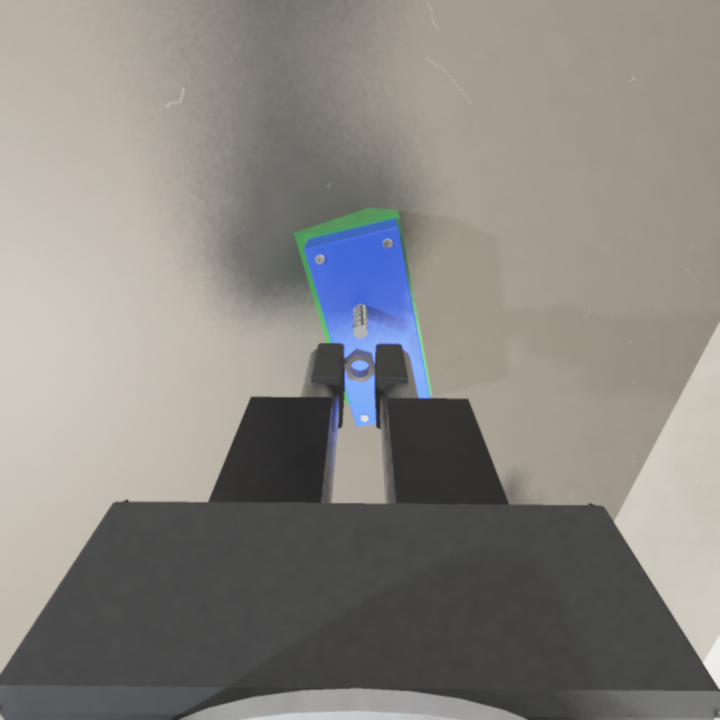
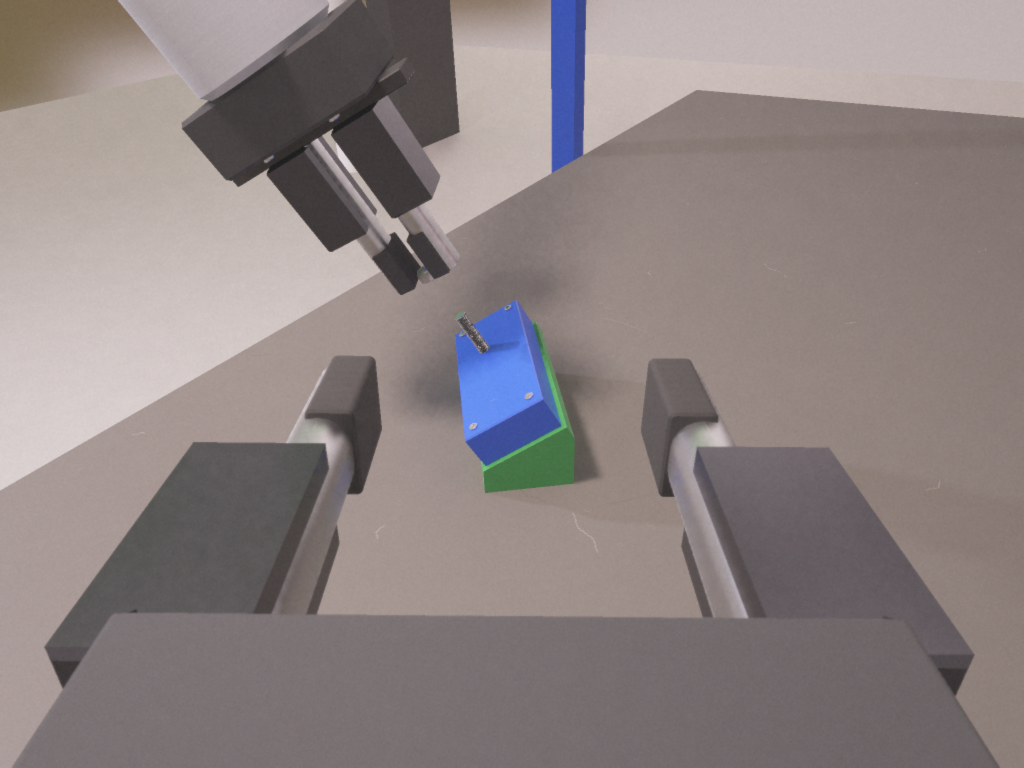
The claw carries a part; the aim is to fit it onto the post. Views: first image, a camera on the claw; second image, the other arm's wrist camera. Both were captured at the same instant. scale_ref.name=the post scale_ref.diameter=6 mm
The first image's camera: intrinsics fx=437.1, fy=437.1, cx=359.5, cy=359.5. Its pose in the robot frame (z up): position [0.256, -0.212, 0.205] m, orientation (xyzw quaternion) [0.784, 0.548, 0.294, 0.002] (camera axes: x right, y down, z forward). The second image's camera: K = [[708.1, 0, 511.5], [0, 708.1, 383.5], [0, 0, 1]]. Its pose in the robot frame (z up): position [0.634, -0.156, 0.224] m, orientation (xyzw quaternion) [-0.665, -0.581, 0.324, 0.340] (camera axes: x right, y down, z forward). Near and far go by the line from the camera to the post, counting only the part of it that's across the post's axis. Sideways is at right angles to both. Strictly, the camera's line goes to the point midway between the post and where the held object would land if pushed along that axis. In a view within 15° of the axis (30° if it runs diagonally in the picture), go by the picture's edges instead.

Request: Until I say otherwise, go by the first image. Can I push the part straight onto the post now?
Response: Yes. It's lined up and straight, so push it straight on.
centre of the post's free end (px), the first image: [360, 332]
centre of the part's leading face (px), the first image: [360, 362]
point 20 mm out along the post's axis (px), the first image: [359, 356]
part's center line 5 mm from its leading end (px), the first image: [359, 369]
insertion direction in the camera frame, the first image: [0.00, -0.48, 0.88]
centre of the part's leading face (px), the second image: [431, 276]
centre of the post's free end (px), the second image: [459, 315]
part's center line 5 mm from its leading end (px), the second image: [425, 268]
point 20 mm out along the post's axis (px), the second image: [436, 284]
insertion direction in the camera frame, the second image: [0.50, 0.68, 0.53]
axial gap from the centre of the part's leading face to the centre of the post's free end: 24.6 mm
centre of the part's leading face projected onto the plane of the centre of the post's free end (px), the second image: [459, 315]
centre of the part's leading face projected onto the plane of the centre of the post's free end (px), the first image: [360, 332]
